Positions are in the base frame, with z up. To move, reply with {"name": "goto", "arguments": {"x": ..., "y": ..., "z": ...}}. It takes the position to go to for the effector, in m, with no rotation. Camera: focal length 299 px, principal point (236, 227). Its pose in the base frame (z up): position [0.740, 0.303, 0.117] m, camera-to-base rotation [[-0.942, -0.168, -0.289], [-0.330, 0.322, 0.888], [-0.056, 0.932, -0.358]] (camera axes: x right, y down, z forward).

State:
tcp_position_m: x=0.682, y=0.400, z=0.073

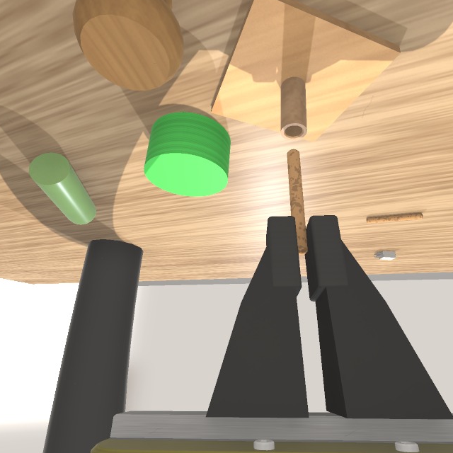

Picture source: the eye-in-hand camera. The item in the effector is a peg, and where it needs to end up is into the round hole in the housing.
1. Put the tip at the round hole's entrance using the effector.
{"name": "goto", "arguments": {"x": 0.683, "y": 0.397, "z": 0.065}}
